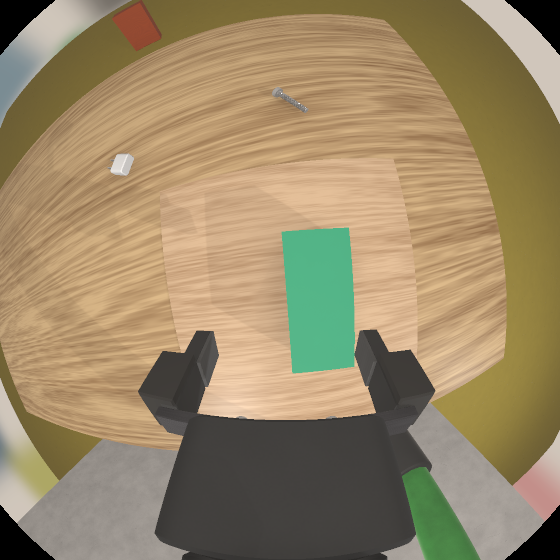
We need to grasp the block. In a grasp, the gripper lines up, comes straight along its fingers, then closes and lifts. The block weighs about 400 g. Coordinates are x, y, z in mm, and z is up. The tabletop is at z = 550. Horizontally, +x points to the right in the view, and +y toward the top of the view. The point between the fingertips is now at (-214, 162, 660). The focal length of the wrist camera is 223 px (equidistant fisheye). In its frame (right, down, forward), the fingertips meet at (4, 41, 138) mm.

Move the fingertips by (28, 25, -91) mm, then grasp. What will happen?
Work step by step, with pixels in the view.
Open fingertips: (268, 291) and (356, 290)
Their height above the table: 20 mm
Way in: clear.
The fingers overlap it by 49 mm from their tips.
Width at the pads: 58 mm
Once gripped, the pads press on it head-on.
Weight: about 400 g
Center of mass: (316, 298)
The pads can hold that.
Answer: It's held firmly, and lifts cleanly.

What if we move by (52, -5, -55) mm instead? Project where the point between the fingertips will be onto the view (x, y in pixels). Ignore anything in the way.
(344, 328)

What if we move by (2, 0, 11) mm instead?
(289, 351)

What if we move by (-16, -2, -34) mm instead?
(266, 333)

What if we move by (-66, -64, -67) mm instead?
(222, 377)
